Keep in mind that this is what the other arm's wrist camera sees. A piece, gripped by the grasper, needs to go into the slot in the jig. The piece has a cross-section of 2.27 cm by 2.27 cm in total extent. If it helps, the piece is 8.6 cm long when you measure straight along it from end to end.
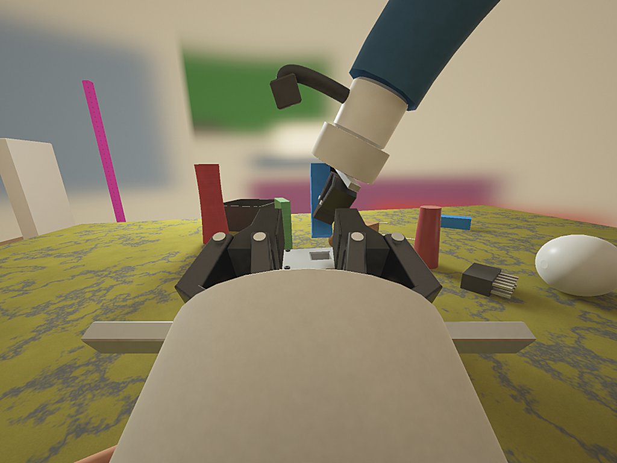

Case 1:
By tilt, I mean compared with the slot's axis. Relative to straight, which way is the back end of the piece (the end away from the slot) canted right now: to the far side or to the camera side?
Far side

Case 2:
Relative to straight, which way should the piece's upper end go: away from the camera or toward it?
Its upper end should go toward the camera.
